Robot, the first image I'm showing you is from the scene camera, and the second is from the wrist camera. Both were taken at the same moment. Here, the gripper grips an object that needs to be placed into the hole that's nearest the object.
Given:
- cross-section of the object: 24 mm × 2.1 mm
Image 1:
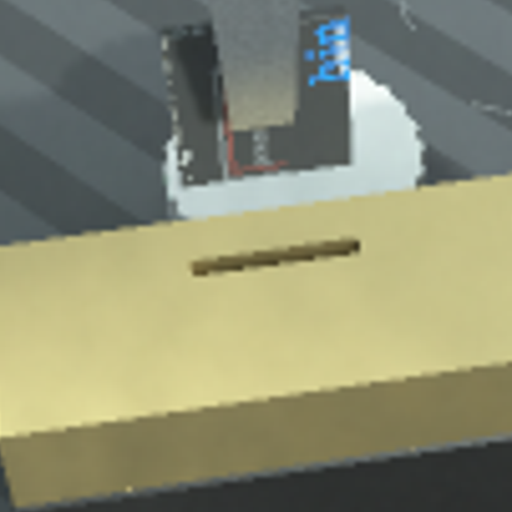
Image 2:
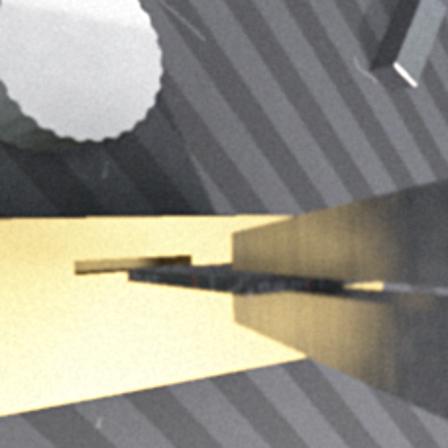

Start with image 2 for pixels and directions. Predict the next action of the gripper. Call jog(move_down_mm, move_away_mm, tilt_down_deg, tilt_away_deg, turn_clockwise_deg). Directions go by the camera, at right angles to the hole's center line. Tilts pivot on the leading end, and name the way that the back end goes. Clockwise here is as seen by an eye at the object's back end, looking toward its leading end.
jog(-0.3, 0.2, 0, 0, 0)
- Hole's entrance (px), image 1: [275, 257]
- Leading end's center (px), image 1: [266, 171]
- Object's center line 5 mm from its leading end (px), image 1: [264, 149]
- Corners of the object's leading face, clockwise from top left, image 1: [179, 177], [350, 153], [352, 165], [181, 189]
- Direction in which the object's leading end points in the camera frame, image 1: [0.02, 0.60, 0.80]
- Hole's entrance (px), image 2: [136, 264]
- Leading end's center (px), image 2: [193, 270]
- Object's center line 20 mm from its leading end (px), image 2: [266, 276]
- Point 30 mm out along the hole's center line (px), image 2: [223, 271]
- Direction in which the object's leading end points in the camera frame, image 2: [-0.62, 0.03, 0.79]
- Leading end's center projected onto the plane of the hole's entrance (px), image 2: [135, 265]
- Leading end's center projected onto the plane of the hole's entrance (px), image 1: [273, 258]
